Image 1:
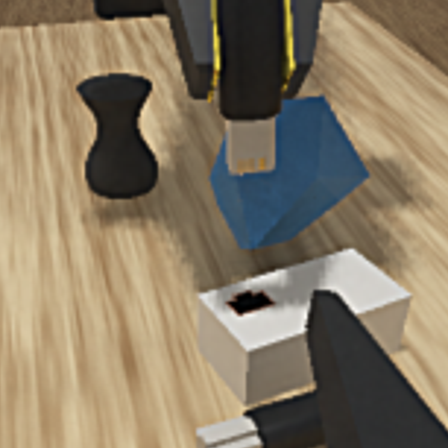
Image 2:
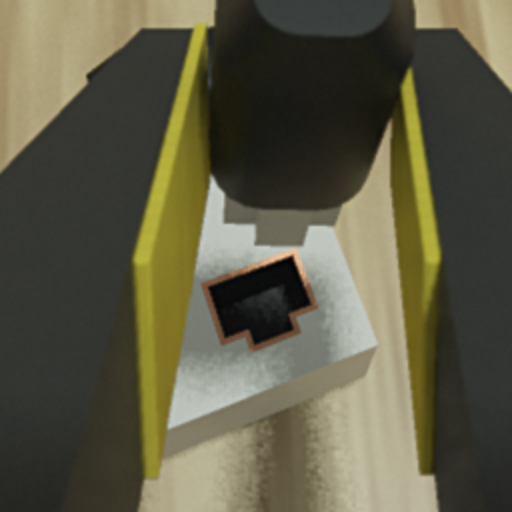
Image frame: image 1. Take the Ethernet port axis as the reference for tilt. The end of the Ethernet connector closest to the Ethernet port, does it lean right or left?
It leans right.
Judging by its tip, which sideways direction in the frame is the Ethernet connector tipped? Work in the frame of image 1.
Right
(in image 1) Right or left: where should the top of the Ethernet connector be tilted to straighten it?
right
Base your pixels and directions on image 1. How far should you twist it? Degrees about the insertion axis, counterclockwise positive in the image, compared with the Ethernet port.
+21
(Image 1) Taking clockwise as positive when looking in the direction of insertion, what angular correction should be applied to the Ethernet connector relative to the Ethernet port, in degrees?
-21°
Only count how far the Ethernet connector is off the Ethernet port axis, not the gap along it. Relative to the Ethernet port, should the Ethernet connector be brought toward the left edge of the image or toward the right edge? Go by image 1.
It should be brought toward the right edge.
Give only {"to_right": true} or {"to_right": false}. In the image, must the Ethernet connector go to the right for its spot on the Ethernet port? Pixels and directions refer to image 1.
{"to_right": true}
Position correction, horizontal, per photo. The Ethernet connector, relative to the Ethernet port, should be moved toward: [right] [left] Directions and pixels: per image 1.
Right
